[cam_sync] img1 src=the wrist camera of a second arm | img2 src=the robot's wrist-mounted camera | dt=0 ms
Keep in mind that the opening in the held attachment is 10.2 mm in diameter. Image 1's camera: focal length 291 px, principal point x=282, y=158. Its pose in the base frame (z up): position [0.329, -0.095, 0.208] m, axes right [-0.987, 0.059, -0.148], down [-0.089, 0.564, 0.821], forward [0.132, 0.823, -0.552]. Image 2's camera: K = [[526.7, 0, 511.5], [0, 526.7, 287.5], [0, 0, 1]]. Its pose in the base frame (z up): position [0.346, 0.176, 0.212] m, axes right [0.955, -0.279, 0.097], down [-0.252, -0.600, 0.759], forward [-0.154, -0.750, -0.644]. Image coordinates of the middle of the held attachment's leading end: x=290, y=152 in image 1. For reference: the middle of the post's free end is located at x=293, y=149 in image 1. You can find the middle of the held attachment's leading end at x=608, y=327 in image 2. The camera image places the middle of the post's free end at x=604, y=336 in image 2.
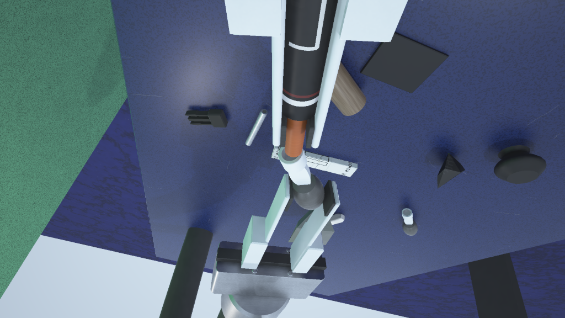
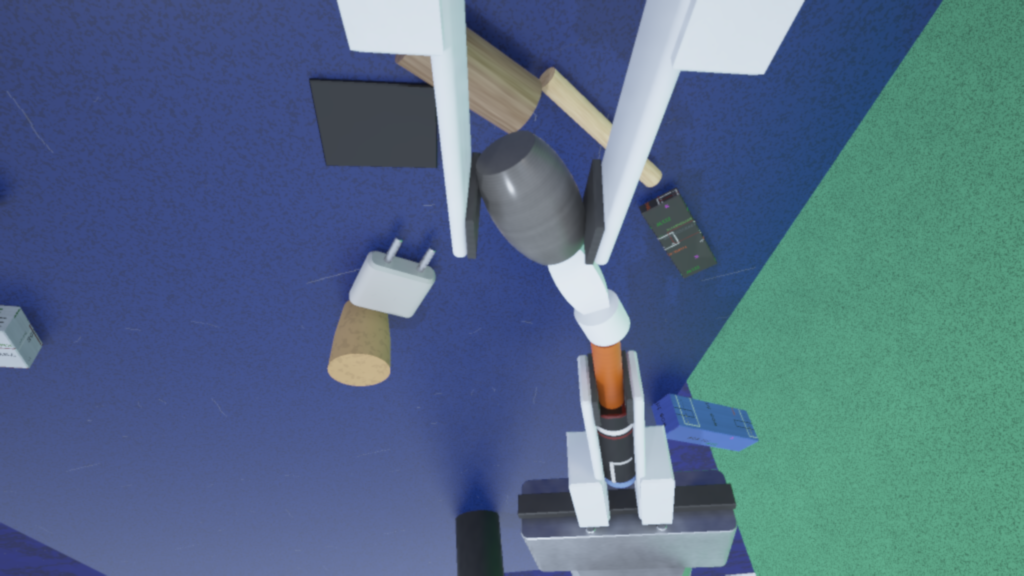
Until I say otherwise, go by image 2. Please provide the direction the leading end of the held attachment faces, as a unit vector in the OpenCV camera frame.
[0.45, 0.62, 0.64]
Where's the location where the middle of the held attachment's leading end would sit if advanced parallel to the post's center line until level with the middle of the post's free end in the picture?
x=609, y=335
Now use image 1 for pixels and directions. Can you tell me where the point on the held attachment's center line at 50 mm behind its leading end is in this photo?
x=306, y=188
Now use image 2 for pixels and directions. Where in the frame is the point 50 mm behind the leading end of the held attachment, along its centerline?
x=542, y=216
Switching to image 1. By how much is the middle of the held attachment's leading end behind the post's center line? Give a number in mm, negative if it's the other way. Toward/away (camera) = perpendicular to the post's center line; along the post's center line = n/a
0.2
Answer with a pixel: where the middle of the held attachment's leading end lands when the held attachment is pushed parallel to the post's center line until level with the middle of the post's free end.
x=290, y=149
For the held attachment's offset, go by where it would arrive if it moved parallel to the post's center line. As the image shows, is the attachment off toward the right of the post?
No
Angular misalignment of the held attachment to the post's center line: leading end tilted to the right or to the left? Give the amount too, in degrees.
Left, 16°
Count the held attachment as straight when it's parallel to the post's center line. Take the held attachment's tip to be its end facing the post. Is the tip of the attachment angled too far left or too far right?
Too far left
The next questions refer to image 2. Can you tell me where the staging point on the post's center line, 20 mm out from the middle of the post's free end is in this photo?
x=600, y=294
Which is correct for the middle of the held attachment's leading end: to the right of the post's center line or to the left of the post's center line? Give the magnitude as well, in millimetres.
Right, 1.4 mm
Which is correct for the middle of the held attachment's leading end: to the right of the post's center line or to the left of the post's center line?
Right
